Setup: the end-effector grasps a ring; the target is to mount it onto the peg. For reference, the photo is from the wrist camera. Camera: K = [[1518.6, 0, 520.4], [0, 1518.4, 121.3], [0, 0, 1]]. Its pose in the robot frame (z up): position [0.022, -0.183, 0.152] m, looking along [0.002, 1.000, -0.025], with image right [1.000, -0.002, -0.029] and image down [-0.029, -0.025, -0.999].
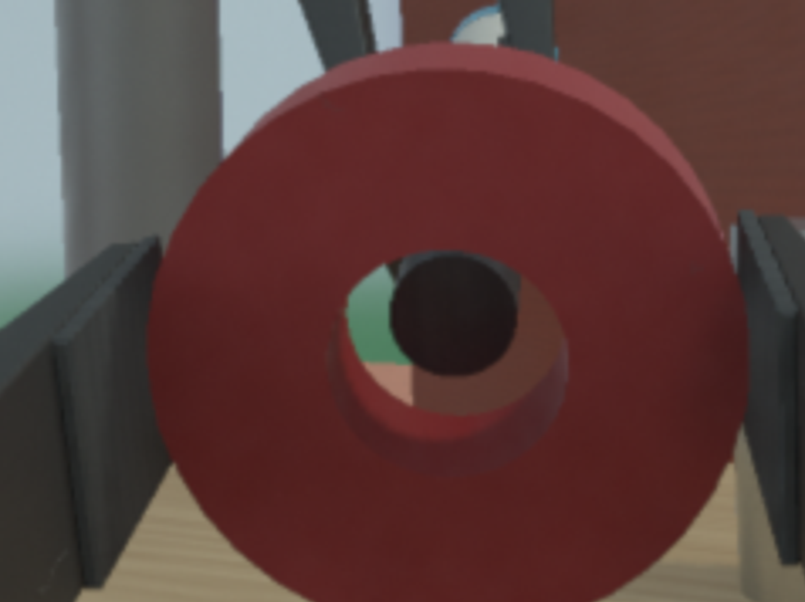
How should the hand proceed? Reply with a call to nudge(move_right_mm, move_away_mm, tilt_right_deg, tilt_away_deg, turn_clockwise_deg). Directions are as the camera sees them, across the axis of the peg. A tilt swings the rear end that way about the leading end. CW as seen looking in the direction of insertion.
nudge(-0.3, 2.2, 0, 0, 0)

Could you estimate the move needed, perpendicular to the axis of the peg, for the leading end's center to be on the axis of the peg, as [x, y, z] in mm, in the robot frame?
[-0.8, 0.4, -2.1]

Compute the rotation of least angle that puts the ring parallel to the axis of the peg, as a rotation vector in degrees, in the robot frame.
[0, 0, 0]

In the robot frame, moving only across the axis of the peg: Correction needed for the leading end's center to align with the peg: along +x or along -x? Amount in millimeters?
-x, 0.8 mm

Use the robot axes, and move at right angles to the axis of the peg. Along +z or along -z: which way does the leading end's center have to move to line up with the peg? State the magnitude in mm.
-z, 2.1 mm
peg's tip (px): [452, 317]
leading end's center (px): [457, 312]
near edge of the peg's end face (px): [464, 256]
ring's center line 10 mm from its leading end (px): [448, 359]
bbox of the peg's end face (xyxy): [388, 255, 517, 377]
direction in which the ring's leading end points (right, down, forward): [0.02, -0.22, 0.97]
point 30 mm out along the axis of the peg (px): [421, 477]
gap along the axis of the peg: 4.8 mm
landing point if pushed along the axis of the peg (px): [461, 292]
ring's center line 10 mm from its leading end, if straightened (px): [448, 359]
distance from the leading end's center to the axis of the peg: 2.3 mm
